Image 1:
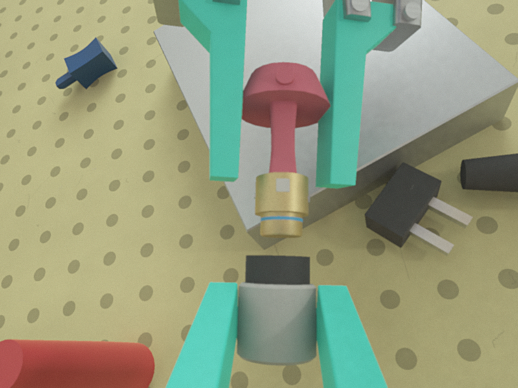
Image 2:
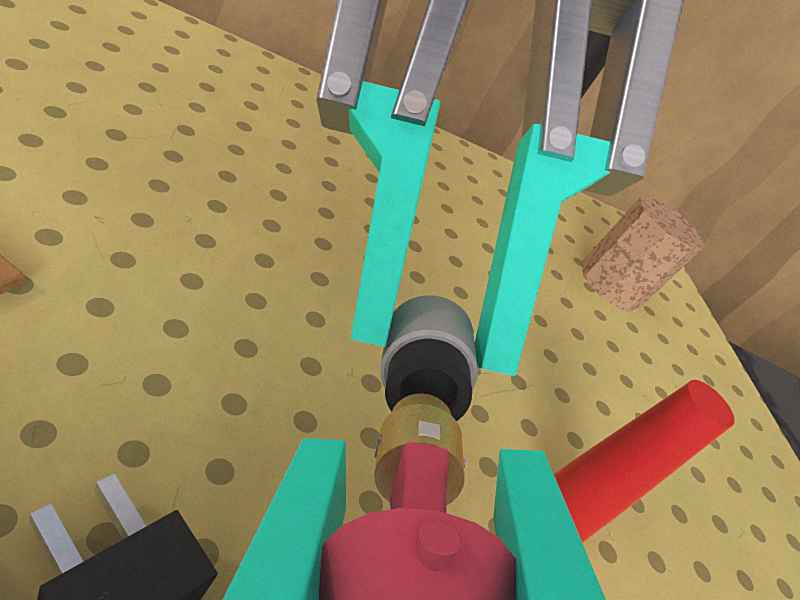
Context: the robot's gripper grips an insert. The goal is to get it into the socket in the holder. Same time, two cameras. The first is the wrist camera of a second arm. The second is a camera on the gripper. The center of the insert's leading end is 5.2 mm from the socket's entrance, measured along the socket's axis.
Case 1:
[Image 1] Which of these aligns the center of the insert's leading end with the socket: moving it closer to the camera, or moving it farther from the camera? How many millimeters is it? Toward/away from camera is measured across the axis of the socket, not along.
Closer, 1.7 mm

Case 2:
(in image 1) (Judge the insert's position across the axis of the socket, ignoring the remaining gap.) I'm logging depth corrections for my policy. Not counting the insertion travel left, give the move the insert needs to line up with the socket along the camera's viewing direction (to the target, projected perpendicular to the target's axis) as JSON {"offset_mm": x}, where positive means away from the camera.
{"offset_mm": -1.7}

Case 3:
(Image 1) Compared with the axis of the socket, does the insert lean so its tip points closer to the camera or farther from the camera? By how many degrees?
Closer, 1°
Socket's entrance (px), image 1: (277, 256)
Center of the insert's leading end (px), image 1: (281, 236)
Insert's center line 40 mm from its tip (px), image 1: (283, 94)
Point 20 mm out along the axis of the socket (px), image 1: (279, 179)
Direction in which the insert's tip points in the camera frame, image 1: [-0.02, 0.98, -0.20]
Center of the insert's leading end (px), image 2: (421, 417)
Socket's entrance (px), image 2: (428, 394)
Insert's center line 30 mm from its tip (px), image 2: (416, 554)
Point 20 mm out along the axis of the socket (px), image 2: (427, 467)
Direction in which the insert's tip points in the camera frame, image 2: [0.05, -0.44, 0.90]
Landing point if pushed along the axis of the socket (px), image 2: (421, 400)
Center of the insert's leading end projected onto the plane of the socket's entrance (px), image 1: (281, 256)

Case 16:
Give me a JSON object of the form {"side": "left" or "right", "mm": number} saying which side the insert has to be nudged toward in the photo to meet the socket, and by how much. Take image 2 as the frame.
{"side": "right", "mm": 1.2}

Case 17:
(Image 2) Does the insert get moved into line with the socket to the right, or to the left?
right
